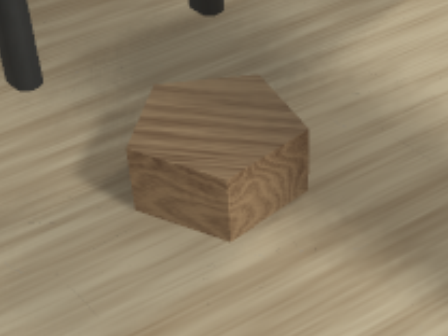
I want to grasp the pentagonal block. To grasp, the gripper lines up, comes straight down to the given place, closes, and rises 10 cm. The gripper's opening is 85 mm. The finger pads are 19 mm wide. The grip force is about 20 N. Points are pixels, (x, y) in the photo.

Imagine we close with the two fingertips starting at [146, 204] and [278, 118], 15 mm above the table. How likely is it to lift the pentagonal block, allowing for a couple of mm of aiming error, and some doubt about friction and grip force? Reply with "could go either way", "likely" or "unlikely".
could go either way
